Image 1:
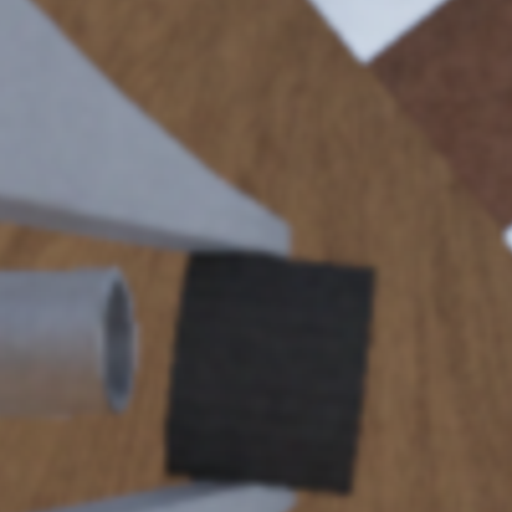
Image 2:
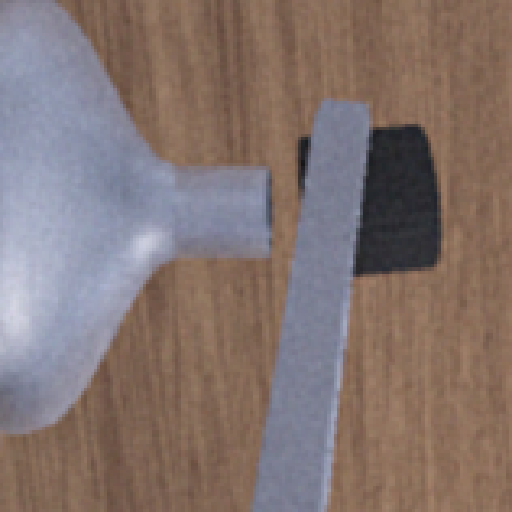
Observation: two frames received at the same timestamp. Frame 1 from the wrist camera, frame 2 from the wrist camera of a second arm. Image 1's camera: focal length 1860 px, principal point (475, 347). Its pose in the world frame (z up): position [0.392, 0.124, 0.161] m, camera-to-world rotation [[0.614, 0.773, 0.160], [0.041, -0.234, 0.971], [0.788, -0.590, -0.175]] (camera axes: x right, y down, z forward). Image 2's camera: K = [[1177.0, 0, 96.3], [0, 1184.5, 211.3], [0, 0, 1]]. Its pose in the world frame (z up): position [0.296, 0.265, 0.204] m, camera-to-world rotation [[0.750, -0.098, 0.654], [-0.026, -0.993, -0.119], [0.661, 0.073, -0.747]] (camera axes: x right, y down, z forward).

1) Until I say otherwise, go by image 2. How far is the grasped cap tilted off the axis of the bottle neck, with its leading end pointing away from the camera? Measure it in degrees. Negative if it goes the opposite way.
-8.1

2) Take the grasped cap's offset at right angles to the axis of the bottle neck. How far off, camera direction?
1.5 mm too far from the camera.

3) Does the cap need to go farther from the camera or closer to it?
Closer to the camera, by 1.5 mm.
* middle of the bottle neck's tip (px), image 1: (119, 342)
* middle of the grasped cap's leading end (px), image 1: (179, 361)
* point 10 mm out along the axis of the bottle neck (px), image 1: (262, 339)
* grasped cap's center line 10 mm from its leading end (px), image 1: (322, 377)
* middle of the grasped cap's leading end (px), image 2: (308, 208)
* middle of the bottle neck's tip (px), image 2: (270, 211)
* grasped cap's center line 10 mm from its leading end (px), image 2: (398, 198)
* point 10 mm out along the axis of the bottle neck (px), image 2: (362, 211)
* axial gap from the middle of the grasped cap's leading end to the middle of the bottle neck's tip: 4.1 mm
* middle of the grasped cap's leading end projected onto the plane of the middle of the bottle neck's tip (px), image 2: (271, 208)
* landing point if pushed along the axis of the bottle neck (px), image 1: (121, 362)

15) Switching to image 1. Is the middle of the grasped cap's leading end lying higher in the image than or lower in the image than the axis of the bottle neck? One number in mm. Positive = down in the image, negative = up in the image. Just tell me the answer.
1.4

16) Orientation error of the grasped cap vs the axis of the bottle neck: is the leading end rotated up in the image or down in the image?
up
